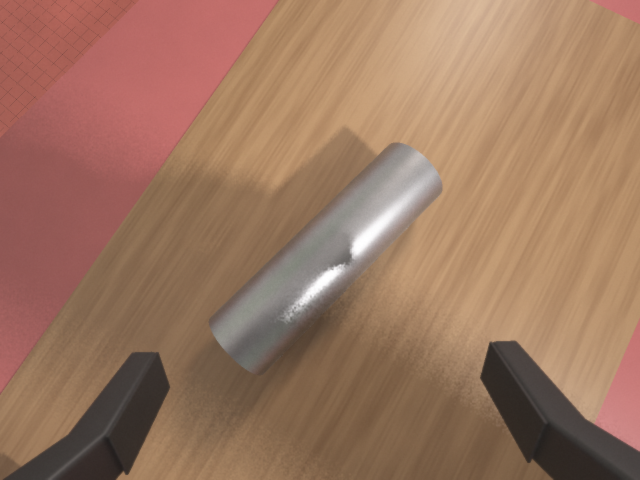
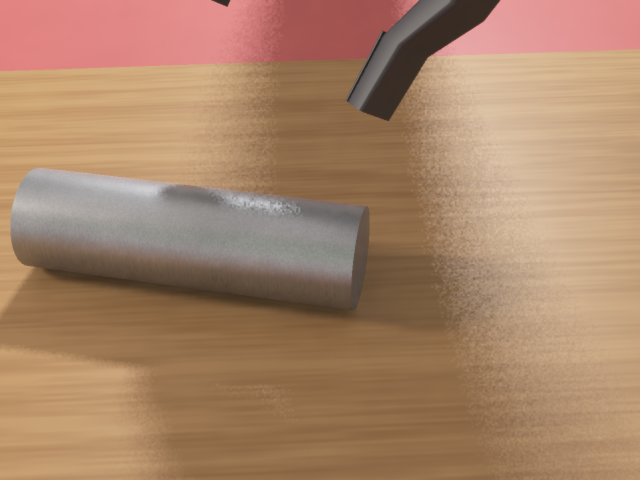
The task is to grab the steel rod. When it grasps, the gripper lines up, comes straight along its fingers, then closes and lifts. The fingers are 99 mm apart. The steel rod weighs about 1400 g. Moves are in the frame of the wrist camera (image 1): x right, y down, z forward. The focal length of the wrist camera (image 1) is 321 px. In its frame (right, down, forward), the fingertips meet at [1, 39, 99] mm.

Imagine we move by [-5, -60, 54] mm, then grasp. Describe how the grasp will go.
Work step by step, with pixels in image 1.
Open fingertips: [209, 199] and [417, 192]
Their height above the table: 50 mm
Way in: clear.
Between the pads: nothing. They close 5 mm short of it.
Answer: The fingers miss it, and close on air.
